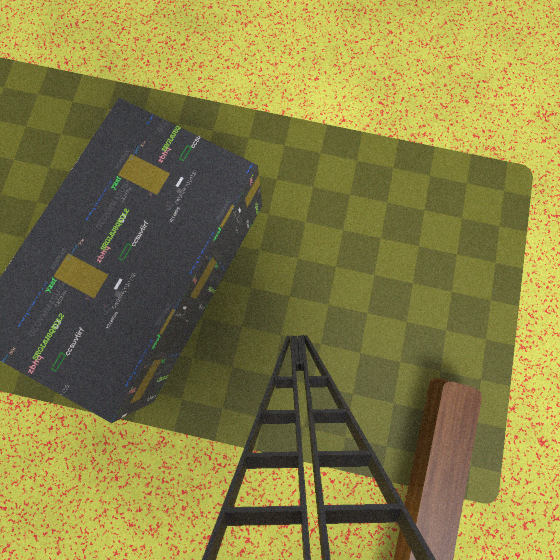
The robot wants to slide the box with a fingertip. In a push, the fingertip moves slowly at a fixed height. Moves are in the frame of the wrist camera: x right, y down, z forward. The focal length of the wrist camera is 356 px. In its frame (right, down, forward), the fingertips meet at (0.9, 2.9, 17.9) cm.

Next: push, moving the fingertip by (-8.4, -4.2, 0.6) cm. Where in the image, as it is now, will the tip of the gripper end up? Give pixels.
(135, 256)

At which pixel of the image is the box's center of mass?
(137, 260)

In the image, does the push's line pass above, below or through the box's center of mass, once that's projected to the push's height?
Through it

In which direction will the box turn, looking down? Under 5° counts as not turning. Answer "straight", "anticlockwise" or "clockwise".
straight
